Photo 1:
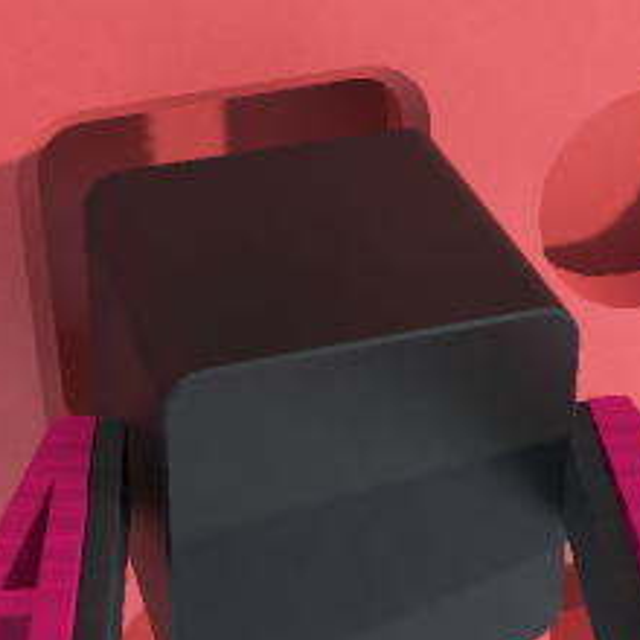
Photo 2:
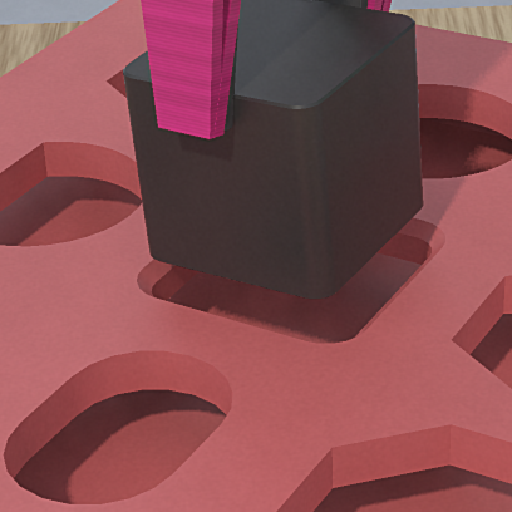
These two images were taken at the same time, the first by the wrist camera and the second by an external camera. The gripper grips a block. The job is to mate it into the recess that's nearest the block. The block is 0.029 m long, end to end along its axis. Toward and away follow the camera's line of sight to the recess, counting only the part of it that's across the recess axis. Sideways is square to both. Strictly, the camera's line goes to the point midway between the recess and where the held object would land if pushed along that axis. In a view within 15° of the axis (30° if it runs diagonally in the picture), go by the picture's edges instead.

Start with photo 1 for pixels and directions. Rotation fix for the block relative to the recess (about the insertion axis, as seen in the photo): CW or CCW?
CCW

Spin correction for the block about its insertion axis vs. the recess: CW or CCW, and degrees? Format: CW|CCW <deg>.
CCW 2
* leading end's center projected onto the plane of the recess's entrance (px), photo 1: (250, 274)
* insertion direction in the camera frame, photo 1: [-0.27, -0.34, 0.90]

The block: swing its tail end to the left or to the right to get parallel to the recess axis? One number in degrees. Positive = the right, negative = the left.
0

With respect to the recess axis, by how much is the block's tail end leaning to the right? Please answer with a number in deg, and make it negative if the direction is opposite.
0
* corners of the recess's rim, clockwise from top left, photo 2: (139, 284), (252, 185), (441, 232), (339, 341)
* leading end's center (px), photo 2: (287, 229)
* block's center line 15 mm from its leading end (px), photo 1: (318, 406)
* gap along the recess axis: 5.4 mm
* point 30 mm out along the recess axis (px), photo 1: (334, 471)
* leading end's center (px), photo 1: (266, 304)

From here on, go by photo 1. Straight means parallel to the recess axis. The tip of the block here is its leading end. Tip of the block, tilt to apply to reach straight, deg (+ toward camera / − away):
-3°

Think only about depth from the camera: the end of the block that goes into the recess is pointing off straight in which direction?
Toward the camera
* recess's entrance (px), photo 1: (238, 276)
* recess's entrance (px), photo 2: (293, 257)
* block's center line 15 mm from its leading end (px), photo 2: (279, 136)
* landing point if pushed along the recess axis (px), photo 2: (289, 261)
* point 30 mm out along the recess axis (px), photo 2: (287, 71)
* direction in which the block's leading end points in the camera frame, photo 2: [0.09, 0.82, 0.56]

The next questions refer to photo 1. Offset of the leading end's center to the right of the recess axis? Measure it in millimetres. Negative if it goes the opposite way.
1.1

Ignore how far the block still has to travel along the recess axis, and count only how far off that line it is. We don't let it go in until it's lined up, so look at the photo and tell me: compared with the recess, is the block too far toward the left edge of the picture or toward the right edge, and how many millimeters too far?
Toward the right edge, 1.1 mm
